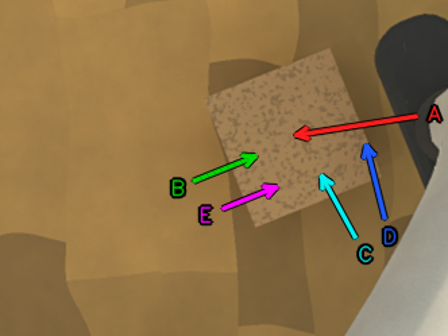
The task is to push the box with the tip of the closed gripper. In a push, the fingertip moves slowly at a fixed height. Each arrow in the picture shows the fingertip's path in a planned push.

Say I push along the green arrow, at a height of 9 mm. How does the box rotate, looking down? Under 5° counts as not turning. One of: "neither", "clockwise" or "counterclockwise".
neither
